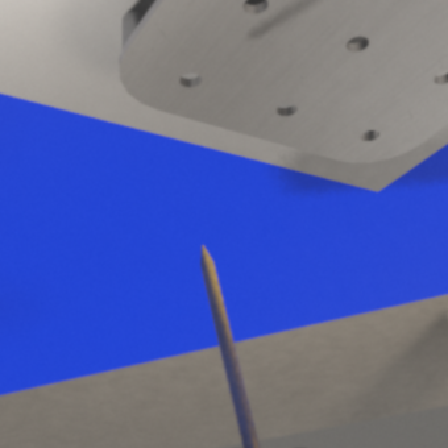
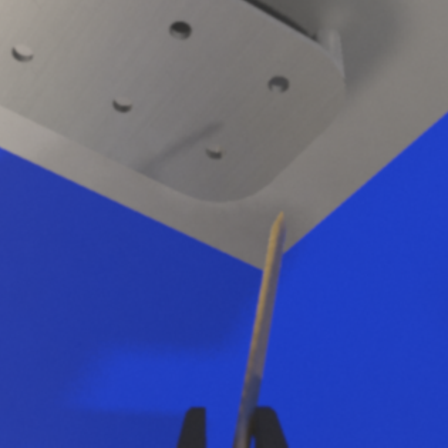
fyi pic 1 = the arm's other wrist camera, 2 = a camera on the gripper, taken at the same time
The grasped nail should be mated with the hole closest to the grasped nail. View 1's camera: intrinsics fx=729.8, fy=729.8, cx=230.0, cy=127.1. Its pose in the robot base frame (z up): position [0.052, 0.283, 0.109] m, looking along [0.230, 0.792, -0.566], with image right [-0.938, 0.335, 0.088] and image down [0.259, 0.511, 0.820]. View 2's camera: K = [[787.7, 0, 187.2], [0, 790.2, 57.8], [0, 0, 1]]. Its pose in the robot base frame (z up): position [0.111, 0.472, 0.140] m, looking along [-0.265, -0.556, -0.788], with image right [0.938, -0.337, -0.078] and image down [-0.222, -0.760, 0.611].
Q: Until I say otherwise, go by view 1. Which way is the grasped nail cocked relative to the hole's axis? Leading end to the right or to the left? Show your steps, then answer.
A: Leading end at (202, 245)
30 mm back along its center line: (249, 439)
If it were straight, that would be at (217, 447)
The difference has a component of 32.7 px to the right
At about 7.42 px/mm, that's 32.7 / 7.42 = 4.4 mm
Its tail end leans asin(4.4 / 30) = 8° that way, so its leading end points to the left
Answer: Left
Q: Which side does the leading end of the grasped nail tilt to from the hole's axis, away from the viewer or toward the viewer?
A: Away
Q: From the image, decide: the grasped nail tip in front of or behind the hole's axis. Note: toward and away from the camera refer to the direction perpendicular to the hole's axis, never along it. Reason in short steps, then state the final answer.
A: View 1: leading end at (202, 245), hole at (190, 80)
View 2: leading end at (282, 212), hole at (278, 84)
Let g be the gap along the axis, d the offset away from view 1's camera, and s the offset to the right in view 1
s ≈ 0.0 mm
In view 1 it looks 26.2 mm out along the axis: 0.78 g + 0.62 d = 26.2
In view 2 it looks 19.5 mm out along the axis: 0.64 g - 0.77 d - 0.07 s = 19.5
Solving: g = 32.3 mm, d = 1.6 mm
Answer: Behind
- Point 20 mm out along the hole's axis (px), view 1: (197, 174)
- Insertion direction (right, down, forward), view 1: [-0.09, -0.82, 0.57]
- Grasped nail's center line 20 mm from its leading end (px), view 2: (262, 327)
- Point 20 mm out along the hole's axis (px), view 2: (280, 161)
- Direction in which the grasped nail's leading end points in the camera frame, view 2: [0.22, -0.63, 0.74]
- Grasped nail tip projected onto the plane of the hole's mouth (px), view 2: (279, 78)
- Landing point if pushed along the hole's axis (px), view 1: (190, 85)
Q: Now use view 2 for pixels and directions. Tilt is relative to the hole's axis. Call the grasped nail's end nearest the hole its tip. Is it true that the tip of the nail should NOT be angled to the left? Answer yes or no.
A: no
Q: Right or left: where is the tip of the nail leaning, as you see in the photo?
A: right
